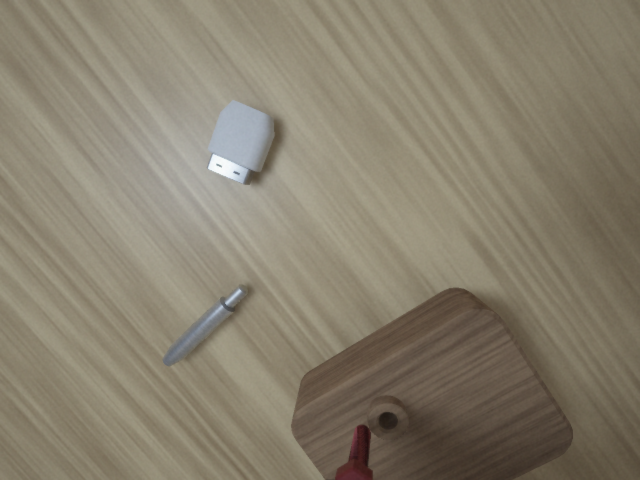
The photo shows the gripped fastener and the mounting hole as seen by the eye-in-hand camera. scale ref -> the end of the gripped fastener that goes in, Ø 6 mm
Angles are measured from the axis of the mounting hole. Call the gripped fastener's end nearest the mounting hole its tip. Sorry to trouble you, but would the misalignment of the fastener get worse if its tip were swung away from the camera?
Yes
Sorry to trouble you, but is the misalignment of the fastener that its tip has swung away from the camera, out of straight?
Yes
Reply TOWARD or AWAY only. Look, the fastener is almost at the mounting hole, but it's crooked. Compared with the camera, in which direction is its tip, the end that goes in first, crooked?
AWAY
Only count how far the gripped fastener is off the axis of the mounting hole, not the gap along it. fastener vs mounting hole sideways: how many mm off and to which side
9.5 mm, left
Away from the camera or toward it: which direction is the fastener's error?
Away from the camera.
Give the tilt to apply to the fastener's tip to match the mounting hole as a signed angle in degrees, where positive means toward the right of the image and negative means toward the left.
-4°
